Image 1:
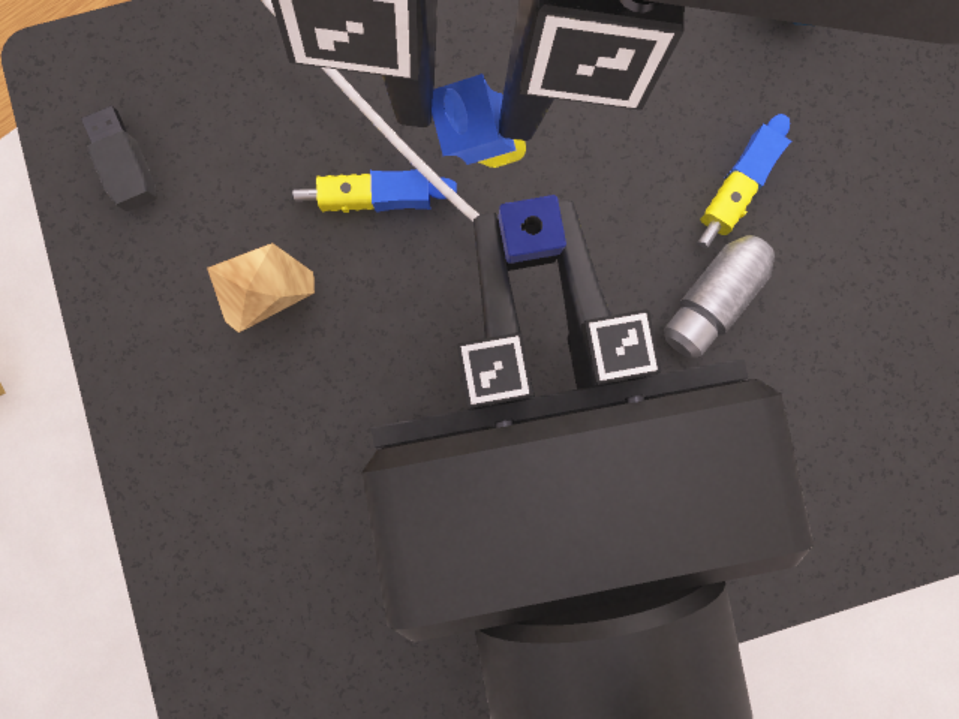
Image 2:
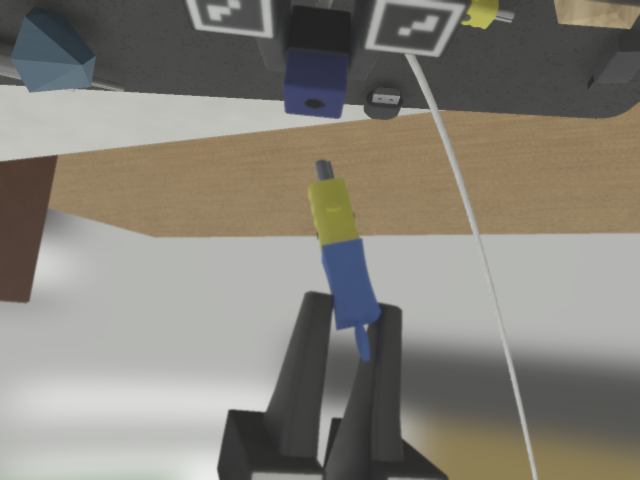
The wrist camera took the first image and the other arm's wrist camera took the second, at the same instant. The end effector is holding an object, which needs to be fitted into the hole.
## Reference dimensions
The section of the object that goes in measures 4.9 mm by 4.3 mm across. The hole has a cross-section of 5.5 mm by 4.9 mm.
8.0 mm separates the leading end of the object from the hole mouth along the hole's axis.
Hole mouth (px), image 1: [533, 225]
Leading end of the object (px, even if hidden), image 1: [507, 144]
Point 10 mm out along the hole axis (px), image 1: [536, 215]
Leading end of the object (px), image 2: [321, 163]
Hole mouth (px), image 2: [313, 104]
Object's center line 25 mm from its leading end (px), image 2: [338, 238]
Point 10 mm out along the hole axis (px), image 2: [310, 139]
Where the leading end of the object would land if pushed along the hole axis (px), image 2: [323, 138]
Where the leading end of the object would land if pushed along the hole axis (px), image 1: [505, 154]

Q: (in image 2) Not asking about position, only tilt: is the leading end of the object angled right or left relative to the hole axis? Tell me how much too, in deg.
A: 15° left

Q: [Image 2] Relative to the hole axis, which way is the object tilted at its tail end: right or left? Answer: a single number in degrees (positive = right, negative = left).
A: 15

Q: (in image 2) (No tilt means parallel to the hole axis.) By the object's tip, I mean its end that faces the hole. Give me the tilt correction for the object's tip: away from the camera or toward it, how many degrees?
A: Toward the camera, 11°

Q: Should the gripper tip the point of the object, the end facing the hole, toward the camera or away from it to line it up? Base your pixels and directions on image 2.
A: Toward the camera

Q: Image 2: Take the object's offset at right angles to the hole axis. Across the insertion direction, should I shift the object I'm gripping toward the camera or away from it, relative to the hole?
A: I should shift it toward the camera.
